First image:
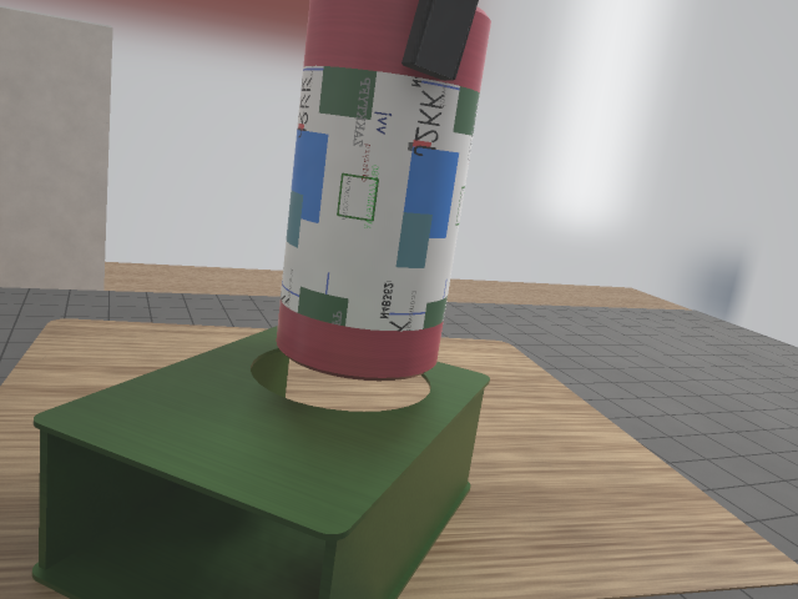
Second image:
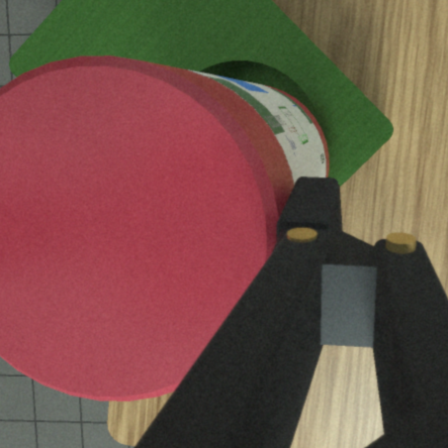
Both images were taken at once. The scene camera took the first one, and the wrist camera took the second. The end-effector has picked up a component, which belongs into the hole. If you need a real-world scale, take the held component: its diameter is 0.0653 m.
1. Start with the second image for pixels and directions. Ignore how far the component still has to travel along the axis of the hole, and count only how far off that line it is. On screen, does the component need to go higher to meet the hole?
Yes

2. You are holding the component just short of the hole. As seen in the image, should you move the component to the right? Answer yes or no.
No

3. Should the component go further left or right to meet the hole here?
left

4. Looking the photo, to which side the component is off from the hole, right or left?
Right
